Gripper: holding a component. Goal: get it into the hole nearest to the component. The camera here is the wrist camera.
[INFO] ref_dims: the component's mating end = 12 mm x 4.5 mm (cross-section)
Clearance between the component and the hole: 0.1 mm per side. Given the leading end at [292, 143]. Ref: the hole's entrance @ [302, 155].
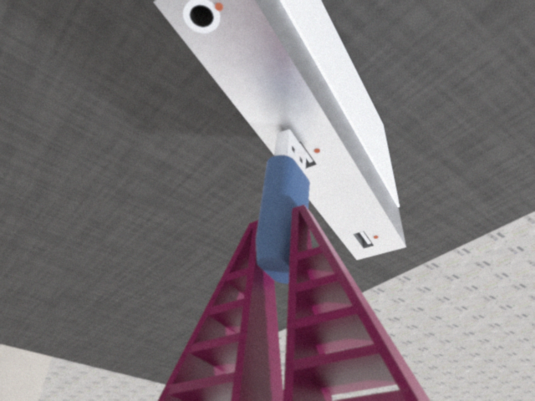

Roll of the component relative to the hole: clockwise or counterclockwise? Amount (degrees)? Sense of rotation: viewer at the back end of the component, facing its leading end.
0 deg

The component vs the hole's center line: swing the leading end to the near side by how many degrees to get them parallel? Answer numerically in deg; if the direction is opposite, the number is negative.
-2

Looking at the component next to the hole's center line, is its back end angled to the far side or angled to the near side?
Far side

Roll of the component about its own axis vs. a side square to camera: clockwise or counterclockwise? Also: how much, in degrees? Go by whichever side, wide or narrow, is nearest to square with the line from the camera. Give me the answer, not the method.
31 deg counterclockwise

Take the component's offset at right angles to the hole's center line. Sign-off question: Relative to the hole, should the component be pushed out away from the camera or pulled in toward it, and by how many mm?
Out away from the camera, 7.2 mm

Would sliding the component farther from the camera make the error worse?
No

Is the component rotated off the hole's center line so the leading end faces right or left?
Right

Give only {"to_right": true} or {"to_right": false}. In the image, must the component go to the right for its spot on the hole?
{"to_right": true}

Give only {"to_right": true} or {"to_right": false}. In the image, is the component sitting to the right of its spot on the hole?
{"to_right": false}
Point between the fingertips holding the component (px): [280, 219]
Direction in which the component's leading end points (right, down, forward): [0.11, -0.80, 0.59]
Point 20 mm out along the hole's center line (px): [304, 203]
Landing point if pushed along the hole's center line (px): [292, 139]
